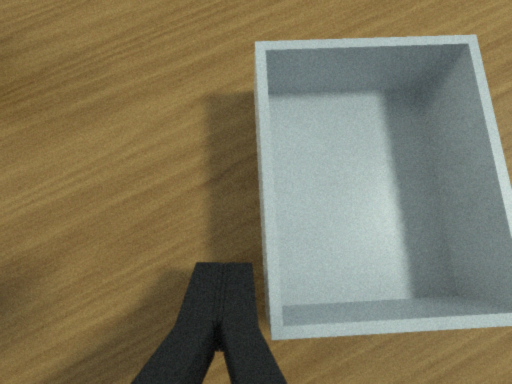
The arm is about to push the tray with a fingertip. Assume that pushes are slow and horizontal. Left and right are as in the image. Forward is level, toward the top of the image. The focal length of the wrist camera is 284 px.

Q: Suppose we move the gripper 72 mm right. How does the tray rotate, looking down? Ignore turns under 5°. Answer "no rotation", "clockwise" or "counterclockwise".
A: counterclockwise
